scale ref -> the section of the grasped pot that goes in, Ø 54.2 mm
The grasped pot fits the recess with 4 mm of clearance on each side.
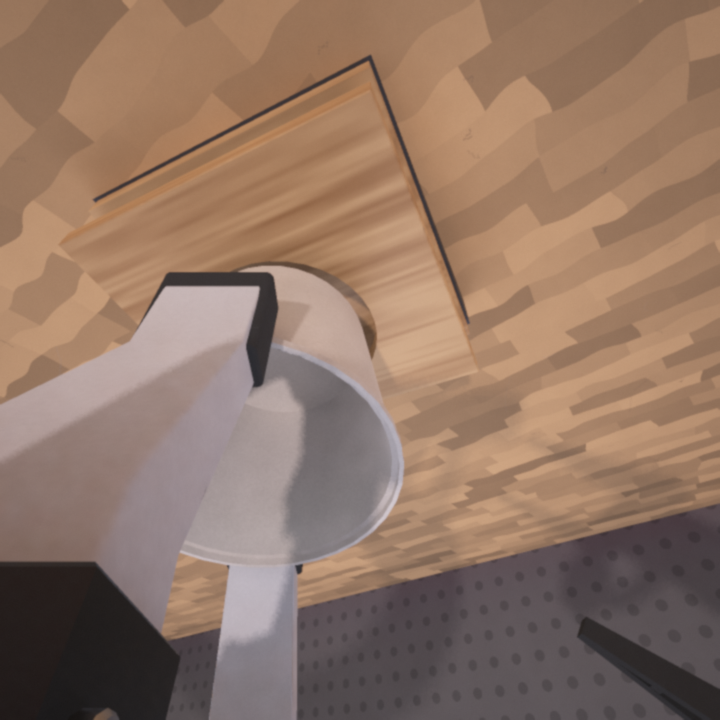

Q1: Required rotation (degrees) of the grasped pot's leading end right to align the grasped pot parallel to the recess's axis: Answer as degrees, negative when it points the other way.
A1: -2

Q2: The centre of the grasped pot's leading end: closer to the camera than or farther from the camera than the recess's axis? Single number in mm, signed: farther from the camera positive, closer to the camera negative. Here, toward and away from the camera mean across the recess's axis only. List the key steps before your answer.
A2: Leading end at (279, 346), recess at (287, 339)
Gap along the axis ≈ 11.4 mm
Pushed straight in, it lands at (283, 323)
Its miss has a component of 14.7 px closer to the camera
Scale that way ≈ 2.21 px/mm
Offset = 14.7 / 2.21 = 6.7 mm
Answer: -6.7

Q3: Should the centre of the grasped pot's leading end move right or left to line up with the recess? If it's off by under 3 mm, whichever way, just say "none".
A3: none

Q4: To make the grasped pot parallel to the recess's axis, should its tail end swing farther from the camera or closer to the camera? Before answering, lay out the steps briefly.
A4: If it were straight, the grasped pot would be seen about 43° from end-on
It's seen about 33° from end-on
Its tail end leans 43 - 33 = 10° closer to the camera, so its leading end points farther from the camera
Answer: farther
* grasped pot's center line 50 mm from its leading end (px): (249, 460)
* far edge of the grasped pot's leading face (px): (267, 410)
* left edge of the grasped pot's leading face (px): (192, 329)
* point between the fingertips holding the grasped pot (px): (254, 418)
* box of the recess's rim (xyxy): [194, 261, 376, 398]
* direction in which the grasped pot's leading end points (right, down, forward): [0.00, -0.55, 0.84]
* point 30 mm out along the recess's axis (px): (275, 405)
